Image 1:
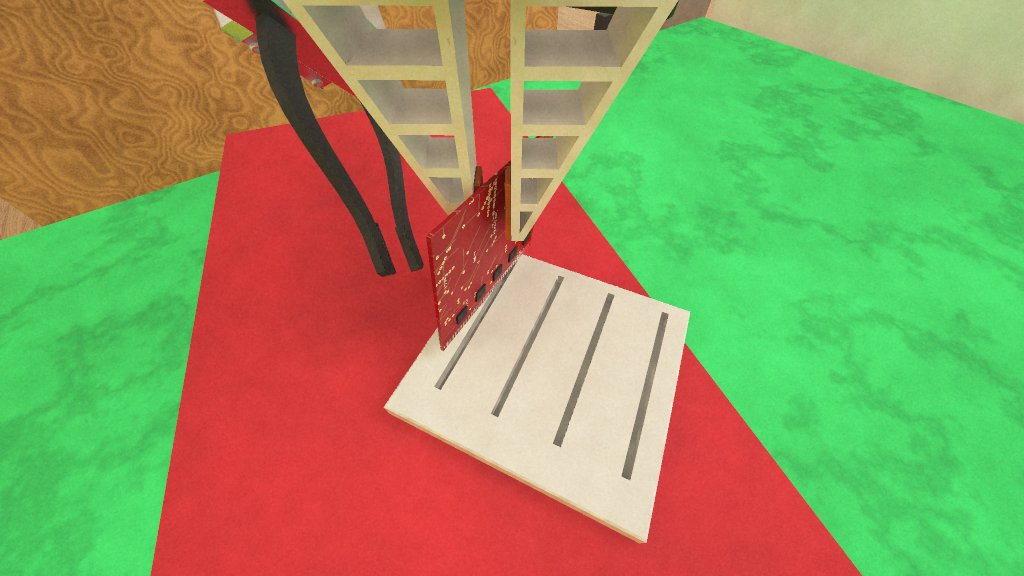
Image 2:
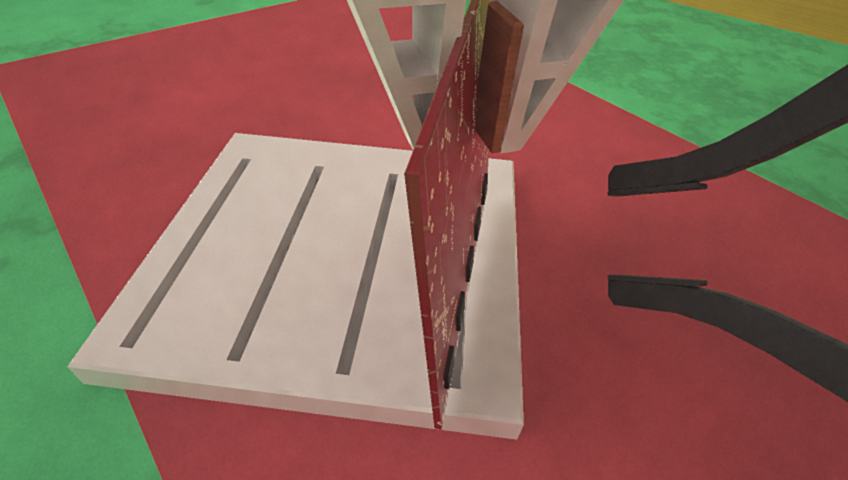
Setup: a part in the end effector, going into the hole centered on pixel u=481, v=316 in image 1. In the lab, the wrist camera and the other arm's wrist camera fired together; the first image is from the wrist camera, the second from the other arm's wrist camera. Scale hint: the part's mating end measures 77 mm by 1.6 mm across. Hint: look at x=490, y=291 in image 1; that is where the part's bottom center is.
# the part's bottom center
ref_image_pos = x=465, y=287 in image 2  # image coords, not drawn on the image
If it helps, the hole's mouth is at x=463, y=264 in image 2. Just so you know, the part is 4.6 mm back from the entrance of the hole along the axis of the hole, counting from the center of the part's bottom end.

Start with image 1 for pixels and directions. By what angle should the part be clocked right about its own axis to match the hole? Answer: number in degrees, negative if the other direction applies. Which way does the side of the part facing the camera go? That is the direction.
+6
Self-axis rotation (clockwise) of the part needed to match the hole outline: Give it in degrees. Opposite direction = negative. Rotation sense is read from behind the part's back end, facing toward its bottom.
-6
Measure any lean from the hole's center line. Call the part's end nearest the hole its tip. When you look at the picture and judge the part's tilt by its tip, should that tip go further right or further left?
The tip should go further right.
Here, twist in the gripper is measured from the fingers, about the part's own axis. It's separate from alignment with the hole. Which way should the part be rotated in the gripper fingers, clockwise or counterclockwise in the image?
Counterclockwise
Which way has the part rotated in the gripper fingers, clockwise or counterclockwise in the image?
Clockwise
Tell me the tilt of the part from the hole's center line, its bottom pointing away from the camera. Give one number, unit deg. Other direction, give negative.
+1
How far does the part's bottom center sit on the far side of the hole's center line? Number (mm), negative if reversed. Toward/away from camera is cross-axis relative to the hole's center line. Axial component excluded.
+11.0
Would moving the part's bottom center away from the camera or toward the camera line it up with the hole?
Toward
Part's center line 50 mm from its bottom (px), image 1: x=498, y=214
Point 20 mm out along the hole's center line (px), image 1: x=477, y=291
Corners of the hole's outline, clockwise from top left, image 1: x=512, y=259, x=517, y=261, x=440, y=389, x=434, y=386
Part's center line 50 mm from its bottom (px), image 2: x=466, y=128
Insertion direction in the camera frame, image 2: [-0.04, 0.70, 0.71]
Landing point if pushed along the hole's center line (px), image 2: x=464, y=298
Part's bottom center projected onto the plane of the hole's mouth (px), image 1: x=490, y=296
